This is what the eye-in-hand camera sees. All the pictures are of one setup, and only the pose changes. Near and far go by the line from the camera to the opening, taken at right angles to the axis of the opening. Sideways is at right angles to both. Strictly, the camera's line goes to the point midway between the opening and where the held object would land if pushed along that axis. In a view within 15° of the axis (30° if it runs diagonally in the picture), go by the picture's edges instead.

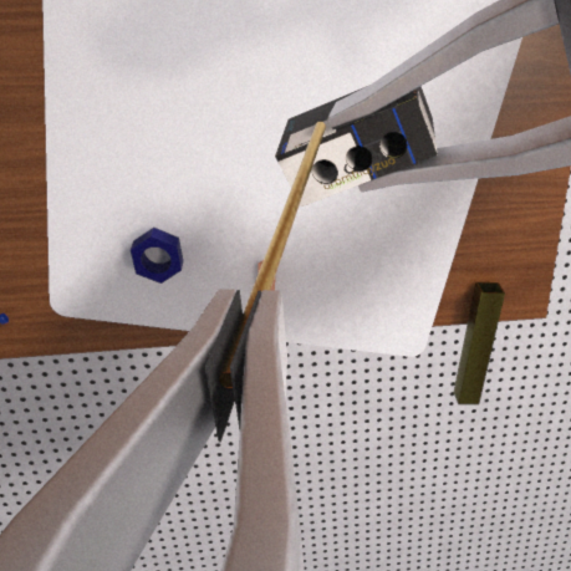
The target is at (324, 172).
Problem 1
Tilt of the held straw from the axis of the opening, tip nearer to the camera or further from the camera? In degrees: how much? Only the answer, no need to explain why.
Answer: 2° further
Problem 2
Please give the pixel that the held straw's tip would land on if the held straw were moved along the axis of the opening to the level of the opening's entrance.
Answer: (322, 117)
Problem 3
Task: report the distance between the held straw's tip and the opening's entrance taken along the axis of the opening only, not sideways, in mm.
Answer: 11

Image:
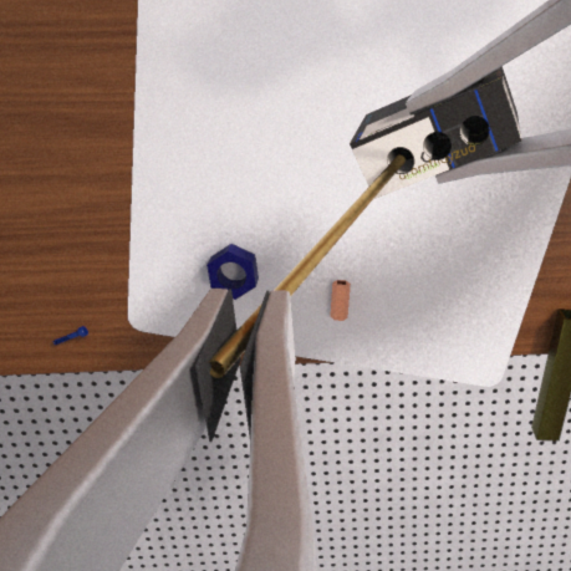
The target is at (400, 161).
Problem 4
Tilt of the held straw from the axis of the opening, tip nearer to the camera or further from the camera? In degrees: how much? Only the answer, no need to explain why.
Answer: 1° further
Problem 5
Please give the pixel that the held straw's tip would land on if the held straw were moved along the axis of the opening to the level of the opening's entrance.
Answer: (400, 157)
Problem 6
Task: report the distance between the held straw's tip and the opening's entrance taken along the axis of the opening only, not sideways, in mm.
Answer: 4

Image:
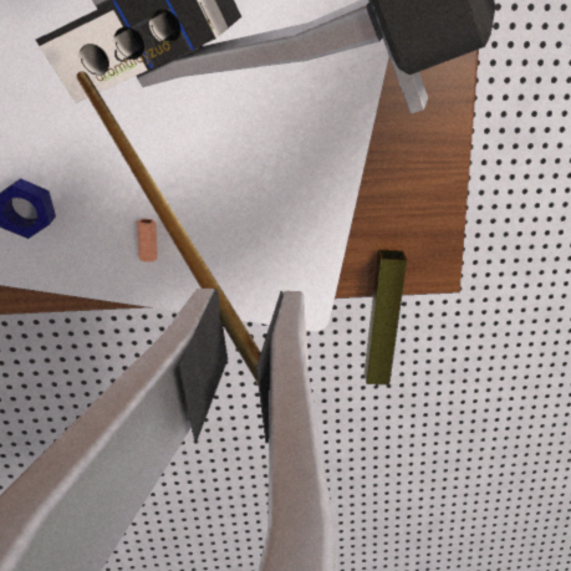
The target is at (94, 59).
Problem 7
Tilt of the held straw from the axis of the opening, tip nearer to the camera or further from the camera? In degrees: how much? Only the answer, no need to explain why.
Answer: 25° further
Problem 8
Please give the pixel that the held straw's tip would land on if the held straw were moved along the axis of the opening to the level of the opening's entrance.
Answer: (110, 59)
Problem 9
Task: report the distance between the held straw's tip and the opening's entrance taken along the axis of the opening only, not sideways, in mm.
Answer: 27

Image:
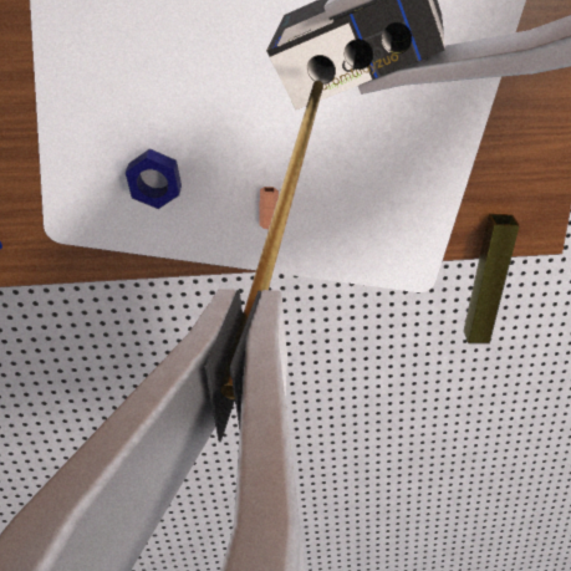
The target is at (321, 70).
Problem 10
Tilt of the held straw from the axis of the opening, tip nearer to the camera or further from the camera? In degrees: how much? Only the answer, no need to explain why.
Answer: 0°
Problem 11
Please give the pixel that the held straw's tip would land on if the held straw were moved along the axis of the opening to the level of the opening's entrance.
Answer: (321, 74)
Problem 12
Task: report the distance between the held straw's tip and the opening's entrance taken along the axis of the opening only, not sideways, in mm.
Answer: 12

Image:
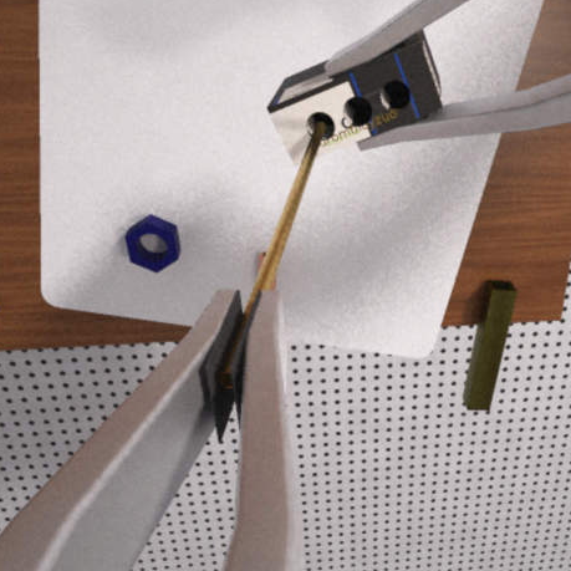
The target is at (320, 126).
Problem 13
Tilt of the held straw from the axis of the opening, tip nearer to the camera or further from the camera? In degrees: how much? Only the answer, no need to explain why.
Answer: 0°
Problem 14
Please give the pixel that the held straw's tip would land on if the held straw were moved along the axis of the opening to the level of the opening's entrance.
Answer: (320, 126)
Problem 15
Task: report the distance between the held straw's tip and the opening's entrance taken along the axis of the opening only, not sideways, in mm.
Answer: 0
